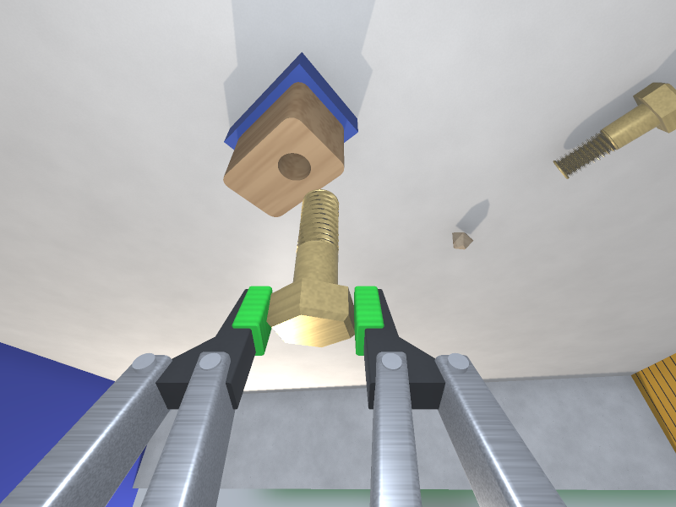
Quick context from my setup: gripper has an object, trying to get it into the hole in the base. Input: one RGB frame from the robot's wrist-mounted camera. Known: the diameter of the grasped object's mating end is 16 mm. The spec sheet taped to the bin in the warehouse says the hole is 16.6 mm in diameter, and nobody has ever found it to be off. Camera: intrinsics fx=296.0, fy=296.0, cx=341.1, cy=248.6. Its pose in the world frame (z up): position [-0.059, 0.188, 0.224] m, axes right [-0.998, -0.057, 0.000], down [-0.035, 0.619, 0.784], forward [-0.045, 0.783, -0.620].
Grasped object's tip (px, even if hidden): (320, 202)
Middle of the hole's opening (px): (294, 167)
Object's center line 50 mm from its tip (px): (314, 306)
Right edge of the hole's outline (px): (310, 169)
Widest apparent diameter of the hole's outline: 34 px
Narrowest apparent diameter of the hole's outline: 27 px
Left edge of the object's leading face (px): (304, 200)
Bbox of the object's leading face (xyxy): [304, 189, 337, 214]
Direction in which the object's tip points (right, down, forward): [0.00, -0.78, 0.62]
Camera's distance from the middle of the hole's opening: 15.6 cm
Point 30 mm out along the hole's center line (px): (287, 209)
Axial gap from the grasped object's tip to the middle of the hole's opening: 29.3 mm
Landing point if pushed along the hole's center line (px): (323, 161)
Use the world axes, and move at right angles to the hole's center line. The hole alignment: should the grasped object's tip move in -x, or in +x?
+x
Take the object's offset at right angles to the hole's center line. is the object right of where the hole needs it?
yes
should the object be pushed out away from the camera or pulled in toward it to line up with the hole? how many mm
pushed out away from the camera, 6.0 mm
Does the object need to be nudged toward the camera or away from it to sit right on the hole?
Away from it
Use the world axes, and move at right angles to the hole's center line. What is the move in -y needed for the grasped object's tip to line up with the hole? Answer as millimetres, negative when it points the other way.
-4.2
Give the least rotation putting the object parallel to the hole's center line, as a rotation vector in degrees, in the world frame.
[0, 0, 0]
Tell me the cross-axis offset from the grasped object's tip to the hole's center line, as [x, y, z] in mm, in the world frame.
[14.5, 4.2, 0.0]
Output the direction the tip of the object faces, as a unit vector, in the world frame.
[0.00, 0.00, -1.00]
